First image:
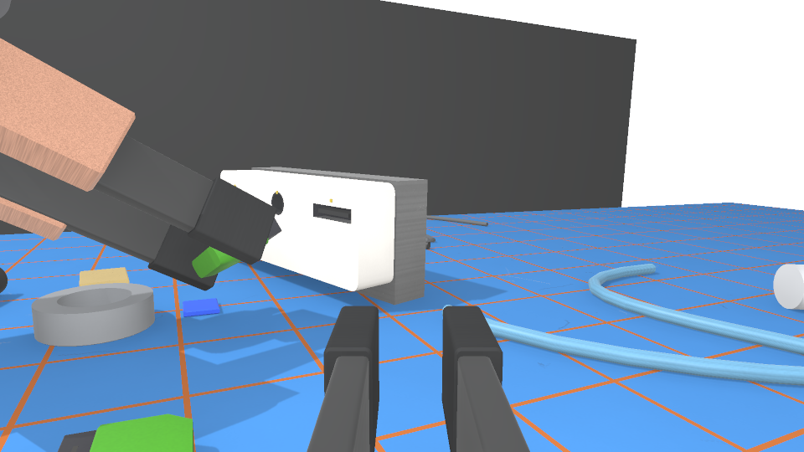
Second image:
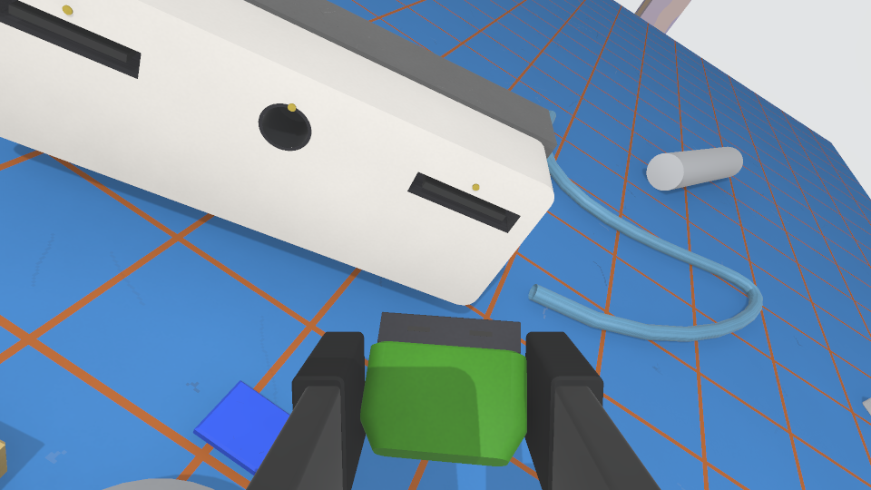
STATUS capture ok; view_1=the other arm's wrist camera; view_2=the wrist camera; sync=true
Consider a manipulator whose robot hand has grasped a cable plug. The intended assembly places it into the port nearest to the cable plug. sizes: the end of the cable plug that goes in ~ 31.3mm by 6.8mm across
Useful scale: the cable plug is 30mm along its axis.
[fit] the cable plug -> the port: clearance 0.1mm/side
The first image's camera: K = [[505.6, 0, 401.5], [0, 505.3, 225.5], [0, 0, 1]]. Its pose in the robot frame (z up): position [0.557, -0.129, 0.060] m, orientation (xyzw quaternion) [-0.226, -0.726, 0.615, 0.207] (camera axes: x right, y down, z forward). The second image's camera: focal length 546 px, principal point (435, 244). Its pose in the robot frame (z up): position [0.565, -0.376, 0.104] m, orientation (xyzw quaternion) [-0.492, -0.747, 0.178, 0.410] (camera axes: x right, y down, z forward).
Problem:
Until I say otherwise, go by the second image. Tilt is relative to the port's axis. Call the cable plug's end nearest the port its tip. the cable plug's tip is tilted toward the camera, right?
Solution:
yes
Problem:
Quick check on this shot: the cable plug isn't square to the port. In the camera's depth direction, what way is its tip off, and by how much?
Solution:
Toward the camera, 17°
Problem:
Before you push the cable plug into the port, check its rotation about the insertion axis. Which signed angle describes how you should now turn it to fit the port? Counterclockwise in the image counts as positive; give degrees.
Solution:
-26°
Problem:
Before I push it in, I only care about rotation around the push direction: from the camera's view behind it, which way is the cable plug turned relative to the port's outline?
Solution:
Counterclockwise
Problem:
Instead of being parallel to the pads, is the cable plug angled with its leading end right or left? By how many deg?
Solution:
right, 5°
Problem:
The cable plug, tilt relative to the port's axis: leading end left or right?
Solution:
right
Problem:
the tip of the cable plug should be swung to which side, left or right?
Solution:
left
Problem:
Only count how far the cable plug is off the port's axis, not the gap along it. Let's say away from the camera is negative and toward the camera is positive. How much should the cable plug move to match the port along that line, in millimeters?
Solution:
+6.0 mm
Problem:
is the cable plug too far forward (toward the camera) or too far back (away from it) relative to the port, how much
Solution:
too far back, 6.0 mm
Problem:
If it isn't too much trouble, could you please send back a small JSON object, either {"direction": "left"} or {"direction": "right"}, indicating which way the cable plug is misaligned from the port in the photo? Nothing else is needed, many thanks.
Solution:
{"direction": "left"}
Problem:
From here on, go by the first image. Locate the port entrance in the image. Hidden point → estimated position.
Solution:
(331, 213)
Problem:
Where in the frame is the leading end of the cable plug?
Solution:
(263, 234)
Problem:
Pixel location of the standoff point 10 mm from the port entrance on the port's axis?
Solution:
(314, 214)
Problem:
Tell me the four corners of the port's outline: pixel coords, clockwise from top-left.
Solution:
(313, 203), (351, 209), (351, 224), (313, 216)
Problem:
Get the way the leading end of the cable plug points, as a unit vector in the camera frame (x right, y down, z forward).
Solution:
[0.63, -0.39, 0.68]
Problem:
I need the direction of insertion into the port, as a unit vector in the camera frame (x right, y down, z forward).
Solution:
[0.71, -0.10, 0.70]
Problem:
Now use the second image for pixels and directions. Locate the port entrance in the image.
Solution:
(464, 203)
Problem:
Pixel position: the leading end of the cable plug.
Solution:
(450, 322)
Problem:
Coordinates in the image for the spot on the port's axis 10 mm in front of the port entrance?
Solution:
(464, 226)
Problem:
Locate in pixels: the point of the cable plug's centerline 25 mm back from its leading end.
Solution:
(441, 434)
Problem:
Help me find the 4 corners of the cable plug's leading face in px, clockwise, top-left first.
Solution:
(381, 311), (521, 321), (517, 333), (384, 323)
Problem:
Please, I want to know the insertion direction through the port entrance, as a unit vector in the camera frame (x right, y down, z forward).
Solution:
[0.04, -0.65, 0.76]
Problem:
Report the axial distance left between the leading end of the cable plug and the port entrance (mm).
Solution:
37.8 mm
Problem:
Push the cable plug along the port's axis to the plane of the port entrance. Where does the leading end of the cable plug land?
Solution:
(453, 220)
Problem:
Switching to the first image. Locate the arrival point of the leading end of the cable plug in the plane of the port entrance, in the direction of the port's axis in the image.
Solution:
(331, 226)
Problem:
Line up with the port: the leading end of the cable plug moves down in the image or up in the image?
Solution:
up
